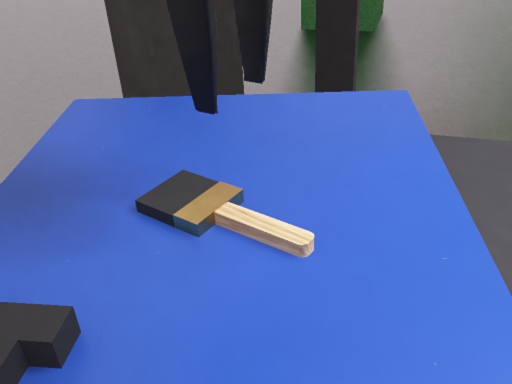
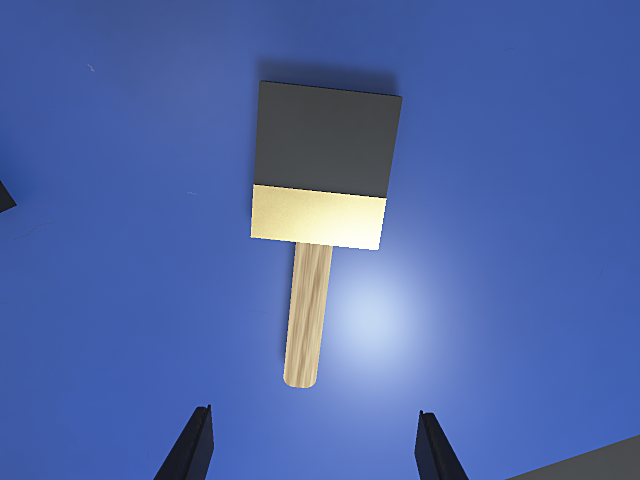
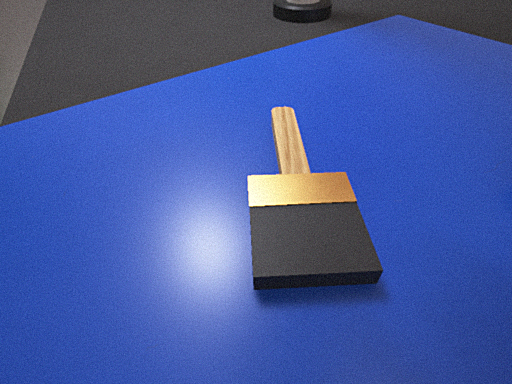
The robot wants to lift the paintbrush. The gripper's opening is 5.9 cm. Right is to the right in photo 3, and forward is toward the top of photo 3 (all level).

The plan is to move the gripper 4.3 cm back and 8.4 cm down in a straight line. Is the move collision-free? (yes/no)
yes
